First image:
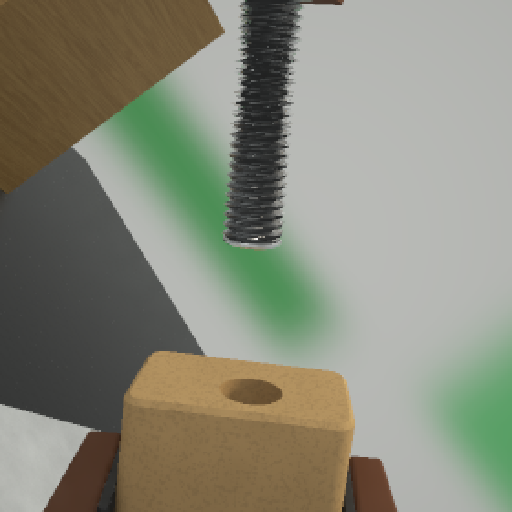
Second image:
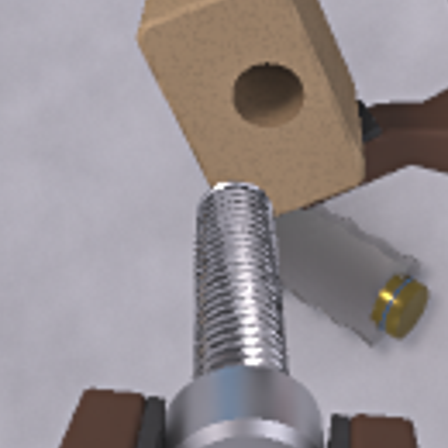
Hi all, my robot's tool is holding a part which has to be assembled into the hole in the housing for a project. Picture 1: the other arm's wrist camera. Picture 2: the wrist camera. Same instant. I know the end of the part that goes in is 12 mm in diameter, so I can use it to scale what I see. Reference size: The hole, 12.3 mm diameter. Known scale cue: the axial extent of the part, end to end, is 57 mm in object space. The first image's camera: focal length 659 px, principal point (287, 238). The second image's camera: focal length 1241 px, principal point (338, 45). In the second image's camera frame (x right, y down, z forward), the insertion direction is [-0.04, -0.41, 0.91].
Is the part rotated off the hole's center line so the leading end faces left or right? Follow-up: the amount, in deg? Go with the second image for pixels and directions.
Left, 2.9°
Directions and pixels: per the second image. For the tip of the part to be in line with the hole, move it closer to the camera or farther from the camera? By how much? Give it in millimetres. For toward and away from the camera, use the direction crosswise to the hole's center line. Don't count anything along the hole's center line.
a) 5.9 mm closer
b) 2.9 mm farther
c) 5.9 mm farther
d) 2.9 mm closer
a
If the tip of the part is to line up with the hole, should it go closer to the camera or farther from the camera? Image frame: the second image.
Closer
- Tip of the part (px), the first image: (251, 242)
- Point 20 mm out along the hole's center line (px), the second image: (267, 153)
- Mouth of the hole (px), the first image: (251, 390)
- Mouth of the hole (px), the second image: (268, 95)
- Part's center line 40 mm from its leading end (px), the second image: (241, 391)
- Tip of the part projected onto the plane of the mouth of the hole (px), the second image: (240, 125)
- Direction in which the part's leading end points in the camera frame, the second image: [-0.09, -0.42, 0.90]
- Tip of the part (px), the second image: (235, 212)
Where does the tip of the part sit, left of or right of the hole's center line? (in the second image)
Left
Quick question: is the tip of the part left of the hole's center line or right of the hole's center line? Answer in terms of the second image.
Left
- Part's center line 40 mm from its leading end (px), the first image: (269, 30)
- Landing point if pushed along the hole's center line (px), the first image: (236, 375)
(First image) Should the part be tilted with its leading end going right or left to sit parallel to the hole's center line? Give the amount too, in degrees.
Left, 1.7°
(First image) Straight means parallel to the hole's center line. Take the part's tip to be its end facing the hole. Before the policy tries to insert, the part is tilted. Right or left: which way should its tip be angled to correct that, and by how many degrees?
Left, 1.7 degrees
